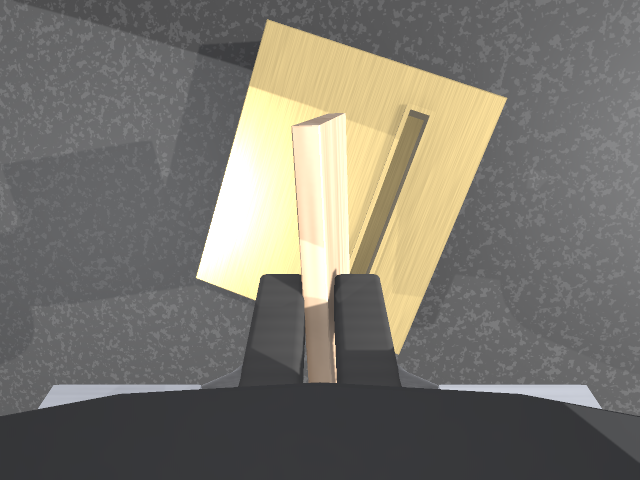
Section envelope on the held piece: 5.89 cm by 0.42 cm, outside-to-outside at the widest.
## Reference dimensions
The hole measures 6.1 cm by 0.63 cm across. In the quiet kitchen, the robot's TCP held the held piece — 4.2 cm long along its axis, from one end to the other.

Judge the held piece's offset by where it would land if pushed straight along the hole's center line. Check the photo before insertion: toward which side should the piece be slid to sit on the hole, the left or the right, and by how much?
The right, 12 mm
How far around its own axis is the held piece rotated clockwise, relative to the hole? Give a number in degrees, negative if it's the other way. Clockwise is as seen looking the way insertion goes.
-20
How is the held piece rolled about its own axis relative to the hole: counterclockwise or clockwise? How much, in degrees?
Counterclockwise, 20 degrees
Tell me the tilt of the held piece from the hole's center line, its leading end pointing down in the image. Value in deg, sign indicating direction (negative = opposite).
-8
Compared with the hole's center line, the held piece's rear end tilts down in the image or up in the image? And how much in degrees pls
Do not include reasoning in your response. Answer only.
Down, 8 degrees
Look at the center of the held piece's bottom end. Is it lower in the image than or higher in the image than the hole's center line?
Lower
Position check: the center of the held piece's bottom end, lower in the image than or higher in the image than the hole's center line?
Lower
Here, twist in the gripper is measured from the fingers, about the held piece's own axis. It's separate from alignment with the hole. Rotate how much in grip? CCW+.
-3°
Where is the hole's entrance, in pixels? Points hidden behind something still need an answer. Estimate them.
(385, 205)
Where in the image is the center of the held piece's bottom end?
(340, 229)
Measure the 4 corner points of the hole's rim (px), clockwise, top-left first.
(410, 109), (429, 115), (362, 291), (345, 285)
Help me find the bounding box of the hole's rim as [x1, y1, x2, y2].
[345, 109, 429, 291]
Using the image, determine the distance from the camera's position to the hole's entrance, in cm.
13.6 cm
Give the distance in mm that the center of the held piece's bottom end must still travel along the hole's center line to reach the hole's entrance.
Unclear when looking along the axis: about 21 to 36 mm. A look from the side would settle it.
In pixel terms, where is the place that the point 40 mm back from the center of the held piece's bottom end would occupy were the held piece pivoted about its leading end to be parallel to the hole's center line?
(319, 269)
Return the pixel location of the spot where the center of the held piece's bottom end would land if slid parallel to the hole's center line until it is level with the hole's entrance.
(348, 215)
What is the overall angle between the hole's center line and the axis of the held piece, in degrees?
8 degrees
